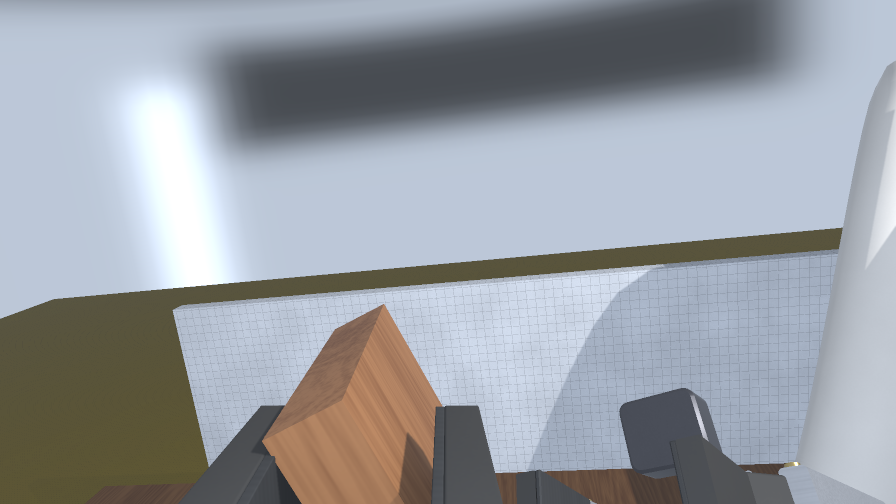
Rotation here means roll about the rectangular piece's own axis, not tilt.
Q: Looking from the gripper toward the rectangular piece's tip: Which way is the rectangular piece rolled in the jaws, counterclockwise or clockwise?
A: Counterclockwise
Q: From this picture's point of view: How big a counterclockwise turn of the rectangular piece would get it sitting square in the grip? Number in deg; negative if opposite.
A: -28
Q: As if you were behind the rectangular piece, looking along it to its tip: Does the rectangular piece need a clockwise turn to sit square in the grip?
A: Yes
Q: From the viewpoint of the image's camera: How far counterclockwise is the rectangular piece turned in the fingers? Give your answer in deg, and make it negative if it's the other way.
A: +28
